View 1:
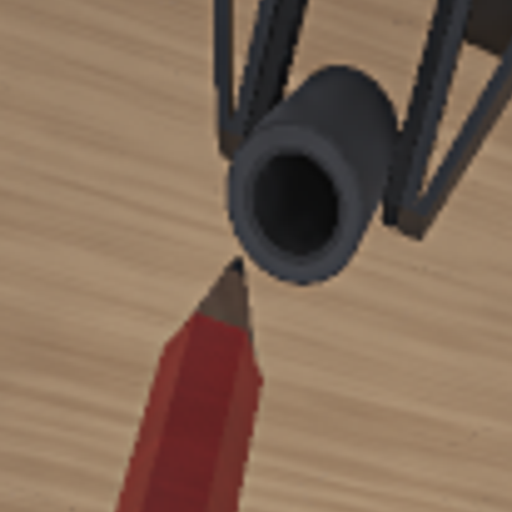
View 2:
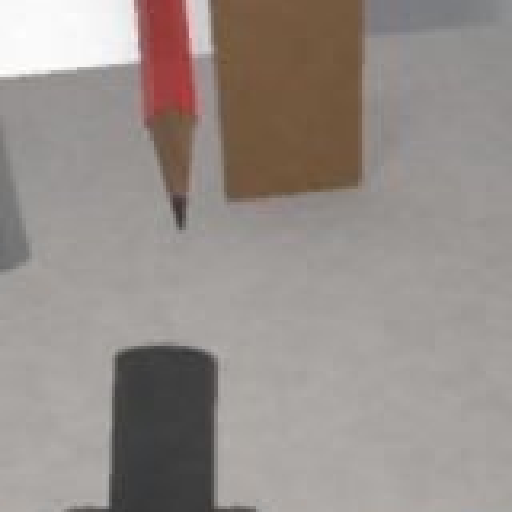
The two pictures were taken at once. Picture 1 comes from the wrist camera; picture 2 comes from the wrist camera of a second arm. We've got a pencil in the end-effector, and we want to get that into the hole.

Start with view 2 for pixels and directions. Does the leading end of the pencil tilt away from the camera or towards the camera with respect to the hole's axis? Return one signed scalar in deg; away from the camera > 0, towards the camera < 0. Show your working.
Leading end at [181, 229]
30 mm back along its center line: [166, 67]
If it were straight, that would be at [184, 46]
The difference has a component of 18.9 px away from the camera
At about 3.87 px/mm, that's 18.9 / 3.87 = 4.9 mm
Its rear end leans asin(4.9 / 30) = 9° that way, so its leading end points towards the camera
Final answer: -9

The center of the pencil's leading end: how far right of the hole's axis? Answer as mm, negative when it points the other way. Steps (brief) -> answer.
Leading end at [181, 229], hole at [165, 357]
Gap along the axis ≈ 19.8 mm
Pushed straight in, it lands at [178, 359]
Its miss has a component of 12.7 px right
Scale that way ≈ 7.12 px/mm
Offset = 12.7 / 7.12 = 1.8 mm
Final answer: 1.8

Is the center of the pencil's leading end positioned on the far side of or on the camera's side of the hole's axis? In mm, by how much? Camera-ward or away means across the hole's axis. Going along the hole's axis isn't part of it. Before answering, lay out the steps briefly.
View 2: leading end at [181, 229], hole at [165, 357]
View 1: leading end at [239, 260], hole at [294, 206]
Let g be the gap along the axis, d the offset away from view 2's camera, and s the offset to the right in view 2
s ≈ 1.8 mm
In view 2 it looks 18.9 mm out along the axis: 0.96 g - 0.27 d = 18.9
In view 1 it looks 6.8 mm out along the axis: 0.26 g + 0.83 d + 0.49 s = 6.8
Solving: g = 19.9 mm, d = 0.9 mm
Final answer: Far side, 0.9 mm
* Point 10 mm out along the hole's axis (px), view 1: [277, 229]
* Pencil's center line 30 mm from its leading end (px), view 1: [196, 435]
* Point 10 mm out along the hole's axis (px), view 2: [167, 290]
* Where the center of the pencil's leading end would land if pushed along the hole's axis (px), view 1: [276, 211]

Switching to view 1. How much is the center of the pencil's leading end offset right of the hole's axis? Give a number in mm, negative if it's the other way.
-2.0

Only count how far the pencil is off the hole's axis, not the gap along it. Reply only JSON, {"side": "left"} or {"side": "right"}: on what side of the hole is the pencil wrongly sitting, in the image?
{"side": "left"}

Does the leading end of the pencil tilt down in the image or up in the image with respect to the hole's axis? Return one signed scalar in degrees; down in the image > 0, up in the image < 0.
-10

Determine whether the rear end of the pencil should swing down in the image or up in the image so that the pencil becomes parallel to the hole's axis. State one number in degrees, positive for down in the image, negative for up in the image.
-10
